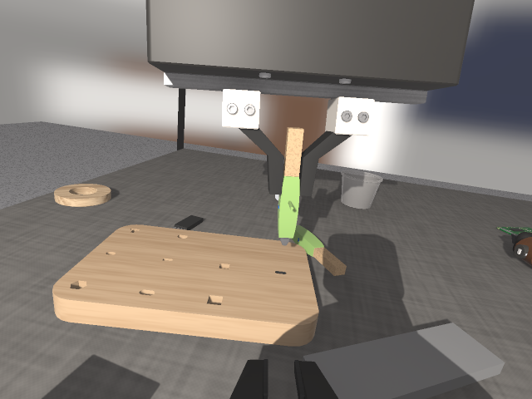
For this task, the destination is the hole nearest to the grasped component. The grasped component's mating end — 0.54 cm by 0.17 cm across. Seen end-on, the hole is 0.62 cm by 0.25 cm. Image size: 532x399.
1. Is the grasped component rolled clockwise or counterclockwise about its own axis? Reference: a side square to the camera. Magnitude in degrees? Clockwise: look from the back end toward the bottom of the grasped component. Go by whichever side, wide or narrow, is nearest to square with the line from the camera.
Can't tell exactly from this view: probably between 29 degrees clockwise and 18 degrees counterclockwise. I'd look again from closer, or from another side.
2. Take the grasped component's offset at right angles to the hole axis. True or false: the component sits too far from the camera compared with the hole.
True
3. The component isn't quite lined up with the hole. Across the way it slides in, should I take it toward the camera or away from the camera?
toward
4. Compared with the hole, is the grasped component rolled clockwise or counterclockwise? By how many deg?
Unclear from this view: somewhere between 30 degrees clockwise and 16 degrees counterclockwise. I'd look again from closer, or from another side.
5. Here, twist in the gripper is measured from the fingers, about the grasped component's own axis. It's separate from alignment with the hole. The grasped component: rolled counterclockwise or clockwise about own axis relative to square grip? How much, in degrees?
Hard to tell from this view: probably between 24 degrees clockwise and 23 degrees counterclockwise. A closer look or another angle would help.
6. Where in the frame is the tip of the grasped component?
(284, 245)
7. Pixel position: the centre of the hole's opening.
(280, 272)
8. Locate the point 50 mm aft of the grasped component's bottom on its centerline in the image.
(292, 155)
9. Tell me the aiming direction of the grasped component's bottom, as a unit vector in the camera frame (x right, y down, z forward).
[-0.07, 0.94, 0.32]
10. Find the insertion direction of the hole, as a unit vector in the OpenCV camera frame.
[-0.12, 0.94, 0.31]
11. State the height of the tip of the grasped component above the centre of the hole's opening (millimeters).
15.3 mm
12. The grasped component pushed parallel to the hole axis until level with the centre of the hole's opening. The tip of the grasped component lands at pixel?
(280, 269)
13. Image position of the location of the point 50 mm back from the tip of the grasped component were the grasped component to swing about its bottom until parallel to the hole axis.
(297, 156)
